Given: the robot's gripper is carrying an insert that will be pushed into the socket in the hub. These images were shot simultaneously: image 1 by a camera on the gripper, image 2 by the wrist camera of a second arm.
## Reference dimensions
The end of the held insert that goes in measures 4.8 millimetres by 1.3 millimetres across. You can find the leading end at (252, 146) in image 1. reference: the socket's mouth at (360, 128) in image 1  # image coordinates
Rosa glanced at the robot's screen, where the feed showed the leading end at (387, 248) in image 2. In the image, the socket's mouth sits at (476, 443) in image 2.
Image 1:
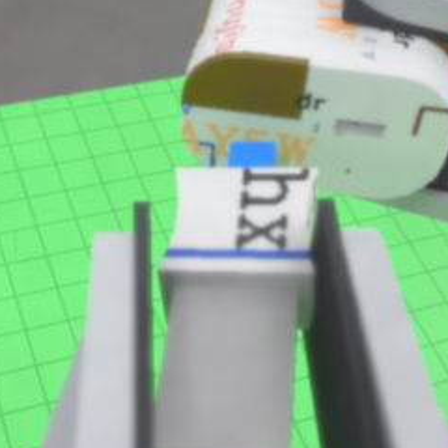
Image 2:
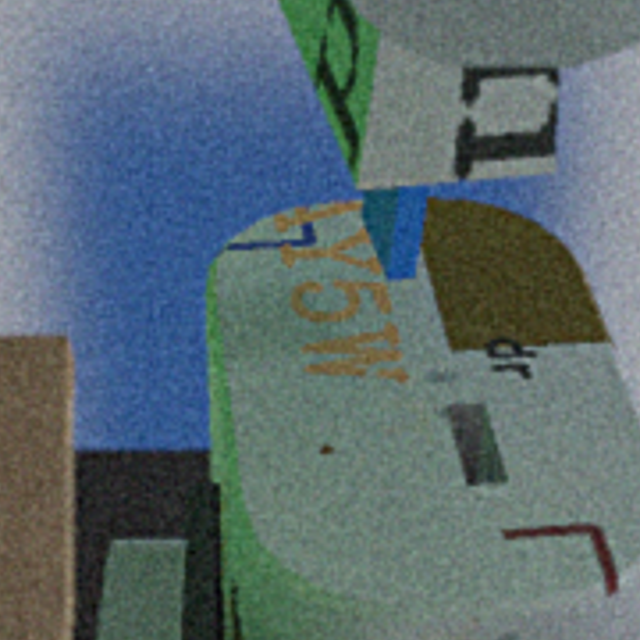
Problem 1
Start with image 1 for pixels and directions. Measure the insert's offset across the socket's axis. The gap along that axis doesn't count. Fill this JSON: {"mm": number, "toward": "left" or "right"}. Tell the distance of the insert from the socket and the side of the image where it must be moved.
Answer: {"mm": 11.0, "toward": "right"}

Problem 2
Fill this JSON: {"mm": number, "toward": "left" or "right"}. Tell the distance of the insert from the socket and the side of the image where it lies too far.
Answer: {"mm": 11.0, "toward": "left"}

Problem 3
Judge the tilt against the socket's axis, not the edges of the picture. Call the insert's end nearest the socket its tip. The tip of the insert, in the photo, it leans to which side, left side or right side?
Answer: left

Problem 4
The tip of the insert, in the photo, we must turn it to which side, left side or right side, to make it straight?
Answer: right

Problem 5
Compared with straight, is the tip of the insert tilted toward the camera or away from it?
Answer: The tip is tilted 3° away from the camera.

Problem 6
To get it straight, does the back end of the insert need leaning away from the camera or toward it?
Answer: Away from the camera

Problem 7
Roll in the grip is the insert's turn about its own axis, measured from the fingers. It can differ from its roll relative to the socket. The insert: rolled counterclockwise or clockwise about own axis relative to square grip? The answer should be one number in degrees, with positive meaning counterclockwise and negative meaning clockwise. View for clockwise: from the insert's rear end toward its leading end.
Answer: 7

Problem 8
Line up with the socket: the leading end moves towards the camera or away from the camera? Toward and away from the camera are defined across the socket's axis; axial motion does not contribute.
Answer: towards
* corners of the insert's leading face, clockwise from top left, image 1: (230, 141), (275, 141), (275, 150), (231, 150)
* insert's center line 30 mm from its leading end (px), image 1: (228, 370)
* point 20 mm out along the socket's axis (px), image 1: (344, 272)
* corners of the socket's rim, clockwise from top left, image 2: (444, 405), (485, 402), (509, 483), (466, 486)
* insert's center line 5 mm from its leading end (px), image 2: (400, 150)
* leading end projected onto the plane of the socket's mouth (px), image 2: (384, 294)
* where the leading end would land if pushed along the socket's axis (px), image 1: (256, 131)

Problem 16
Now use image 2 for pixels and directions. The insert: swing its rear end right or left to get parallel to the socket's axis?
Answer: left

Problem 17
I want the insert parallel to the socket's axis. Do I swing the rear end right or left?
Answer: left

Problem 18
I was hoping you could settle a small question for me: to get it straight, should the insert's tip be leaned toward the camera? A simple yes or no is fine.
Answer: Yes

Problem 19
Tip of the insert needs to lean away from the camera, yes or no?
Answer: No
